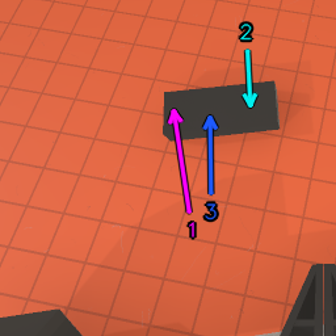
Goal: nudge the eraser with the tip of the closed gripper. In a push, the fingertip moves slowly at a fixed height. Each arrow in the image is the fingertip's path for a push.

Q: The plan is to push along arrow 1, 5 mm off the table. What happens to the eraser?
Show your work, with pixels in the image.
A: The push goes from [189, 211] to [173, 111].
In the image, it goes mostly up.
The center of mass is at [222, 111].
The push's line passes left of the center of mass.
Pushing up, left of the center of mass, turns it clockwise.
Answer: It slides, and turns clockwise by about 30° (seen from above).
